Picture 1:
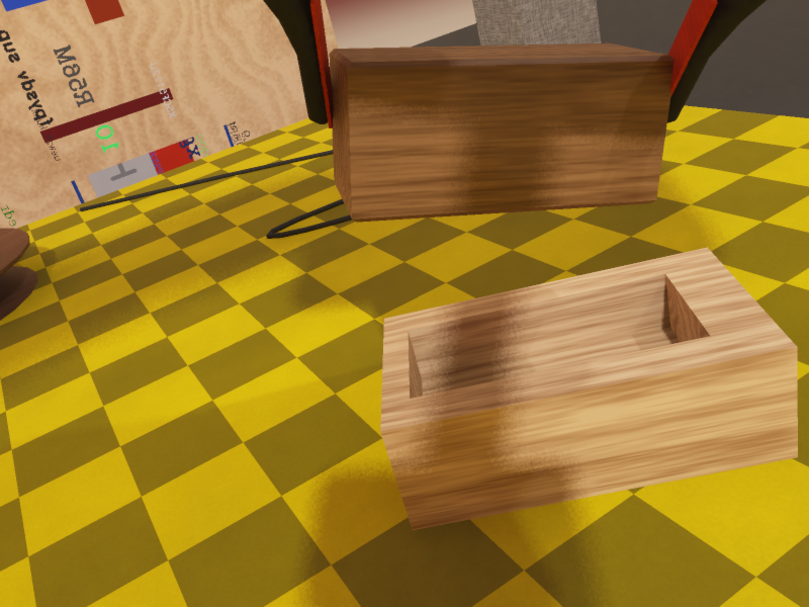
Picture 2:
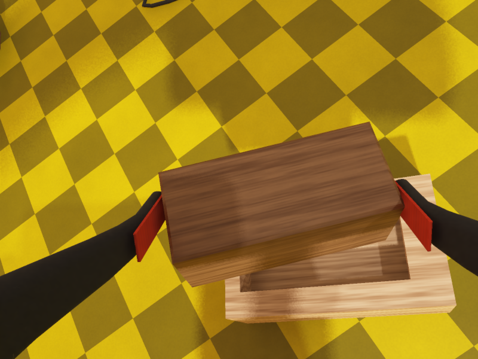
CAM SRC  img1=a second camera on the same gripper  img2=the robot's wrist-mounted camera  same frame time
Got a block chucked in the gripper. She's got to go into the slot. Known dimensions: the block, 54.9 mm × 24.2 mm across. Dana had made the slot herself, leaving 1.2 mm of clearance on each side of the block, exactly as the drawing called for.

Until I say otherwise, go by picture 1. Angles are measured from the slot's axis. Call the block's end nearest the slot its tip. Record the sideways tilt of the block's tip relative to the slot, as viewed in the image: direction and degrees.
Left, 14°

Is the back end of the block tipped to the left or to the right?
right

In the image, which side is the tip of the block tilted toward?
Left

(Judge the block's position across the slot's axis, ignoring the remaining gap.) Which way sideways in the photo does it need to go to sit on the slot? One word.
right

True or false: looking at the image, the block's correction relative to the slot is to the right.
True

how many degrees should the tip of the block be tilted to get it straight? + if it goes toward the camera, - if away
-5°
